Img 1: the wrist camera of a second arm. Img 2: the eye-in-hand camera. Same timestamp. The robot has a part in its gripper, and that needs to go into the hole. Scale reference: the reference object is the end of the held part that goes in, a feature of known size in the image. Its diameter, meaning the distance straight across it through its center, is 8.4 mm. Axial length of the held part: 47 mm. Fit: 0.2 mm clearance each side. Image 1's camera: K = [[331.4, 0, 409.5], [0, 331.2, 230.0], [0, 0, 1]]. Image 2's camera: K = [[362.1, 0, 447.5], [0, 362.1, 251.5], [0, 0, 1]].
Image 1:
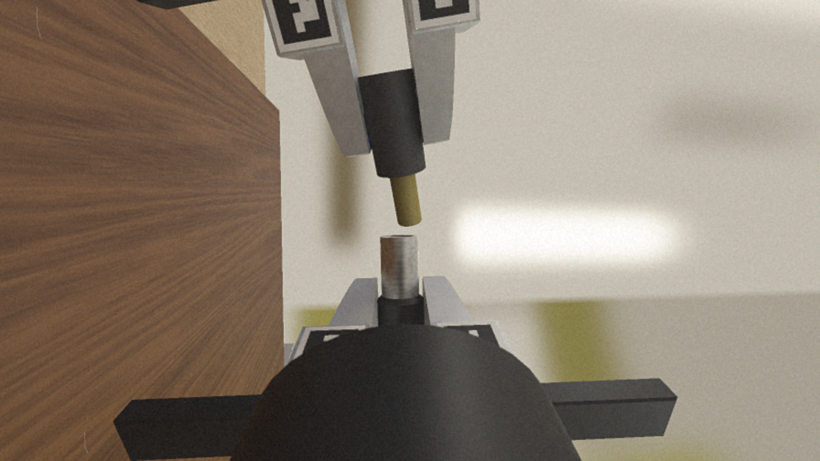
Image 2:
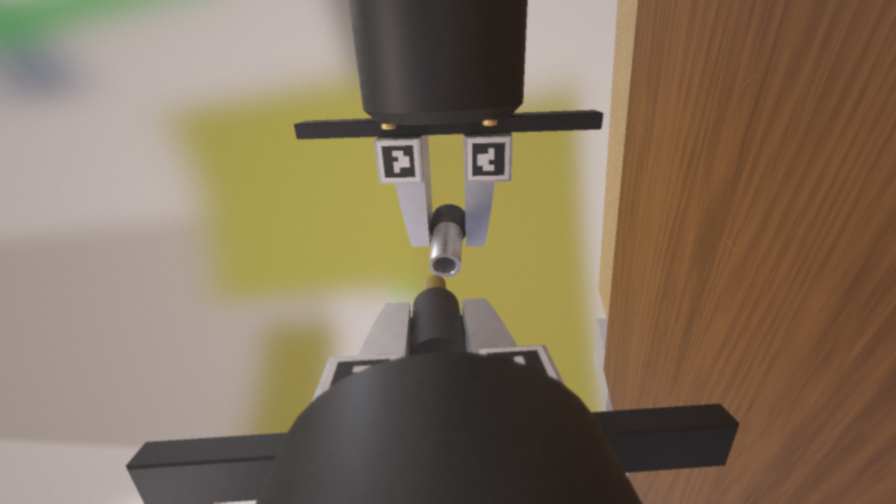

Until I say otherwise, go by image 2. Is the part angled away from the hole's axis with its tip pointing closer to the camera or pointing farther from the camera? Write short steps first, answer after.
If it were straight, the part would be seen about 48° from end-on
It's seen about 26° from end-on
Its rear end leans 48 - 26 = 22° closer to the camera, so its tip points farther from the camera
=> Farther
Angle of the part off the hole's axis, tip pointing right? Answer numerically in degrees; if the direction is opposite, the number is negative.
-5
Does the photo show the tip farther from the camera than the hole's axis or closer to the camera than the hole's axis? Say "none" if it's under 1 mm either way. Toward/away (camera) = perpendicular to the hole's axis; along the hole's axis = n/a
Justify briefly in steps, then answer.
Image 2: tip at (434, 284), hole at (444, 266)
Image 1: tip at (409, 221), hole at (399, 236)
Let g be the gap along the axis, d the offset away from image 2's camera, and s the offset to the right in image 2
s ≈ -2.9 mm
In image 2 it looks 7.3 mm out along the axis: 0.71 g + 0.7 d + 0.01 s = 7.3
In image 1 it looks 4.9 mm out along the axis: 1.0 g + 0.08 d + 0.01 s = 4.9
Solving: g = 4.5 mm, d = 6.0 mm
=> Farther
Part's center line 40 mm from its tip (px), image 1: (389, 98)
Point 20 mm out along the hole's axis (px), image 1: (397, 174)
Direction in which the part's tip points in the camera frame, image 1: [0.15, 0.89, 0.43]
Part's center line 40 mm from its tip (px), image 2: (437, 347)
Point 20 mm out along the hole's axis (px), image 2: (440, 307)
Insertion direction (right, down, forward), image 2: [0.07, -0.68, 0.73]
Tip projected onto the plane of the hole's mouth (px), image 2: (435, 275)
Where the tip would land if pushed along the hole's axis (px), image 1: (410, 234)
